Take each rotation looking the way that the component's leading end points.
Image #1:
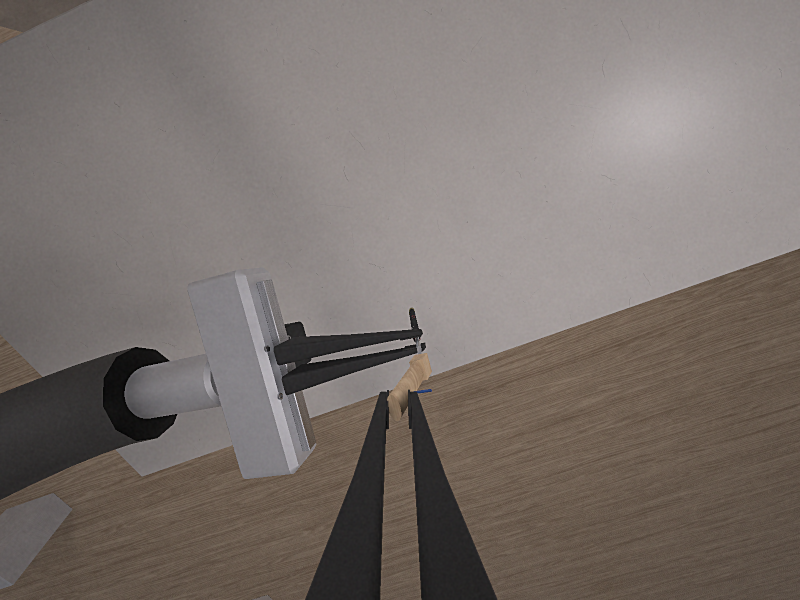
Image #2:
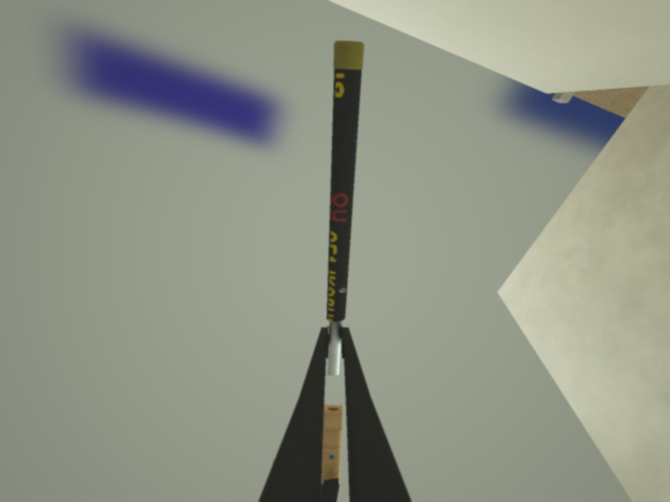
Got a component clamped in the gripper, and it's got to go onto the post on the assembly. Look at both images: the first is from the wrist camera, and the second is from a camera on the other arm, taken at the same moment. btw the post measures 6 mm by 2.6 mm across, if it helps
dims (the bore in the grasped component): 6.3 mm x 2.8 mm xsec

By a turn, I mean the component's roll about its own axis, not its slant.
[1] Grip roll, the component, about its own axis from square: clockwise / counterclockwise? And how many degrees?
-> Counterclockwise, 14.9°
